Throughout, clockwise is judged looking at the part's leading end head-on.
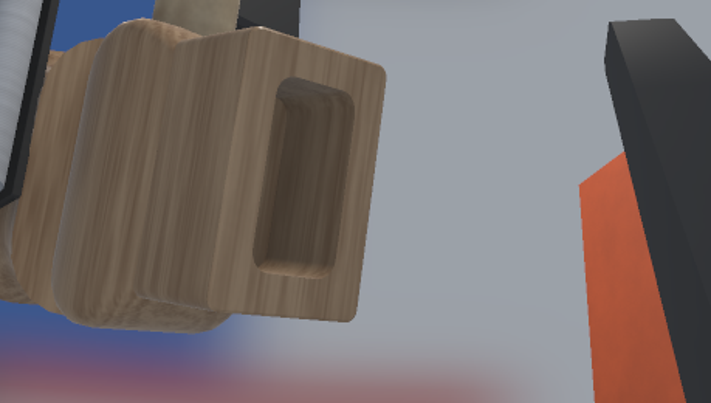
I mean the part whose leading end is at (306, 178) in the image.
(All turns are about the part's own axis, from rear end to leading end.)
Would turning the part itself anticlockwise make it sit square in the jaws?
No
